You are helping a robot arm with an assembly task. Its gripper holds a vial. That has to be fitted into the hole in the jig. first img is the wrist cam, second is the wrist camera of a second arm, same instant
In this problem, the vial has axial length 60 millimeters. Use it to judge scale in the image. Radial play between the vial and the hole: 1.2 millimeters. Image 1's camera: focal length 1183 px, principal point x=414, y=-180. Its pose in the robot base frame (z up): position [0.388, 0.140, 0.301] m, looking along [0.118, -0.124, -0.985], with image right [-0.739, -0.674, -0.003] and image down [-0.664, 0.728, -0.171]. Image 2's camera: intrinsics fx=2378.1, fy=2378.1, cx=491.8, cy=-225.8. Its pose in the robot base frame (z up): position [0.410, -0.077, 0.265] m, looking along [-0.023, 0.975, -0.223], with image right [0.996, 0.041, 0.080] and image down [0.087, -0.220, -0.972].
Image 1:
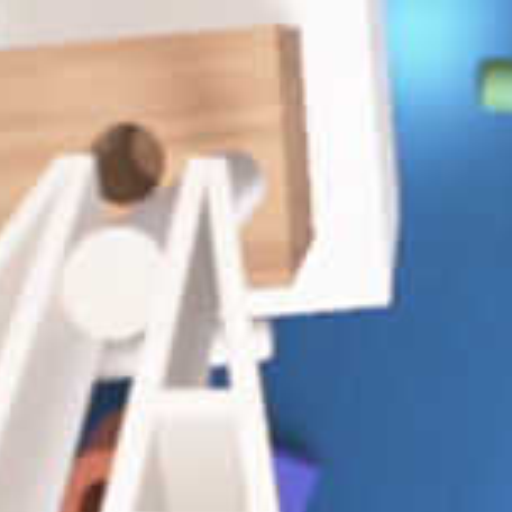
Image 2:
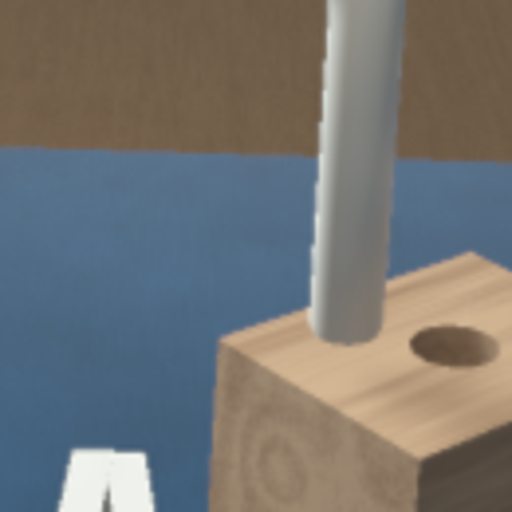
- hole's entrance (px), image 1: x=125, y=164
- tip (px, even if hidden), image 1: x=232, y=181
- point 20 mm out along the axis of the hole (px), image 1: x=83, y=183
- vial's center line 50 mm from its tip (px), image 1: x=144, y=258
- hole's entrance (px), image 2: x=454, y=346
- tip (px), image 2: x=345, y=330
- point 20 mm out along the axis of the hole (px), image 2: x=468, y=187
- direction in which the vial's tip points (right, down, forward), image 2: [-0.08, 0.97, 0.22]
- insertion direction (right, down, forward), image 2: [-0.08, 0.97, 0.22]
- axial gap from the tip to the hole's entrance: 0.005 m
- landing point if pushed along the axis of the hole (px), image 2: x=342, y=372
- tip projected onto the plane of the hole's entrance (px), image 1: x=238, y=176
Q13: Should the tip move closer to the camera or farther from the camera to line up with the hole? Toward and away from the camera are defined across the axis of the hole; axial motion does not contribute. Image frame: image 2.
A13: farther
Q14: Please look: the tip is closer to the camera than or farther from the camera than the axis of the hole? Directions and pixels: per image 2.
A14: closer
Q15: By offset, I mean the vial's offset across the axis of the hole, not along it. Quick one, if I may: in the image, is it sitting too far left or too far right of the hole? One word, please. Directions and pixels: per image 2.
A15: left
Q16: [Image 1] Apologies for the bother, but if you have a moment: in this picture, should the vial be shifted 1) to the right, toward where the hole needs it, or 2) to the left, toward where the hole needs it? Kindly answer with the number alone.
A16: 2
